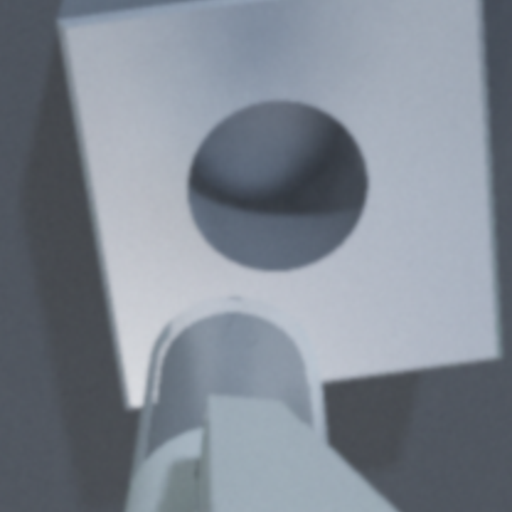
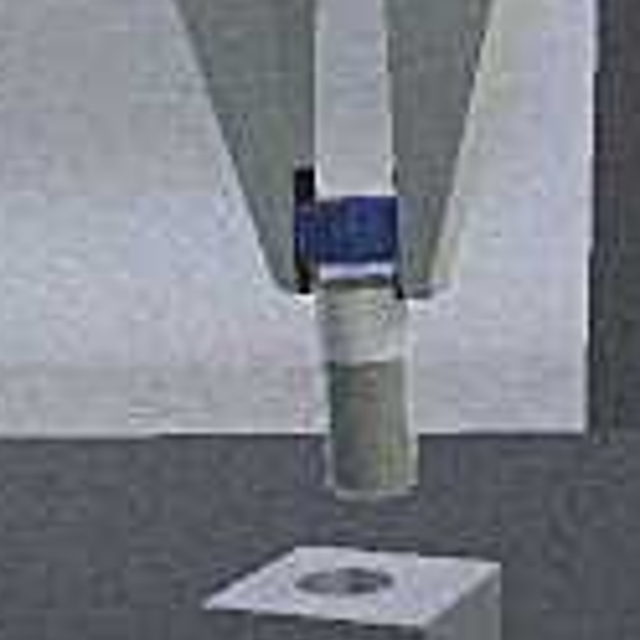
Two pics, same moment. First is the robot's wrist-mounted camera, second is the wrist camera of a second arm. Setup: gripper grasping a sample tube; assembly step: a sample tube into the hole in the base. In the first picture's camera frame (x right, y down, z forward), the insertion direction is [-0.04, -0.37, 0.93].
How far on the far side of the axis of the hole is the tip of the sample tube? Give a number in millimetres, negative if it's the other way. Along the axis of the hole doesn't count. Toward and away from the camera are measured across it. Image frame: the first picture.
+9.3
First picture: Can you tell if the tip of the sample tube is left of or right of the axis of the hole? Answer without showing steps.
left
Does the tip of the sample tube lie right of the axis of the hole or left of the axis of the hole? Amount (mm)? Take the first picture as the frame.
left, 7.7 mm
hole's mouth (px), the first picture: [277, 188]
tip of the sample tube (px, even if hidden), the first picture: [233, 369]
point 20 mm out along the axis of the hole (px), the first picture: [296, 262]
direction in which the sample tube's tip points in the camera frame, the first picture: [0.03, -0.37, 0.93]
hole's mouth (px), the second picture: [345, 582]
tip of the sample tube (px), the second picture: [372, 486]
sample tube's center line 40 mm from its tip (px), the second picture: [358, 262]
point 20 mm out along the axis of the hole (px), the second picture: [342, 482]
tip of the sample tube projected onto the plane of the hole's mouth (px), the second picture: [376, 596]
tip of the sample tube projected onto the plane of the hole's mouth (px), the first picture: [222, 278]
